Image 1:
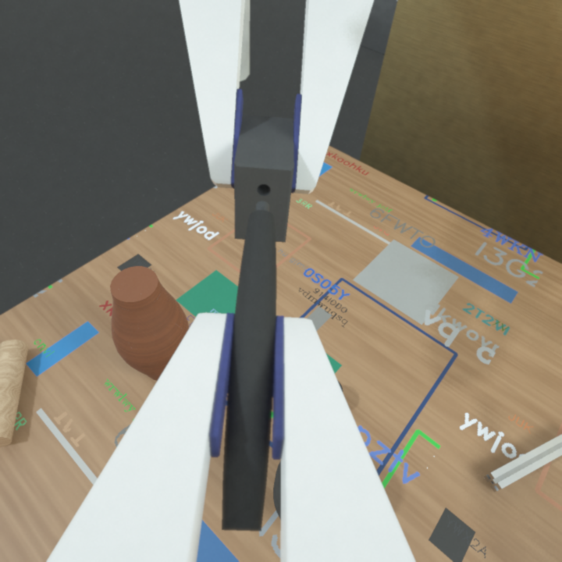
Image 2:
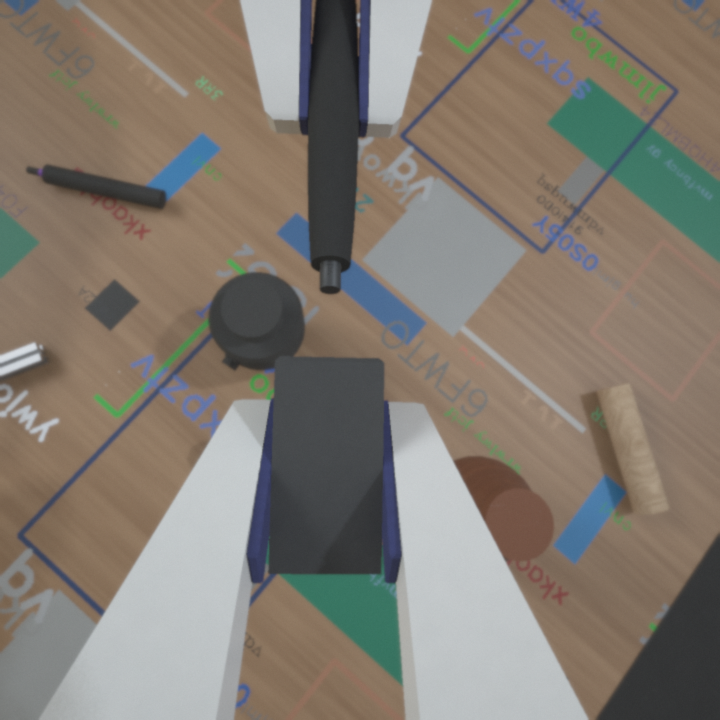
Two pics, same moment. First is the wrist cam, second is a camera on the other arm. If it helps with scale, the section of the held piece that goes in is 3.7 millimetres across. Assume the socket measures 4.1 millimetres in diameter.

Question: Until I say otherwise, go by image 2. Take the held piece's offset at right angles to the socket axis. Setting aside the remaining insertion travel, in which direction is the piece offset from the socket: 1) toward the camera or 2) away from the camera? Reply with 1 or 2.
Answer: 1
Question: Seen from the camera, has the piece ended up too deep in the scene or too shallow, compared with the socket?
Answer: Too shallow
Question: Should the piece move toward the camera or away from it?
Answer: away
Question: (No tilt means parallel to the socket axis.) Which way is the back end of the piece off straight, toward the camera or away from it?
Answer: Away from the camera, by 12.2°.
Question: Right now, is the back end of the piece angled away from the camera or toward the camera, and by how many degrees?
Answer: Away from the camera, 12.2 degrees
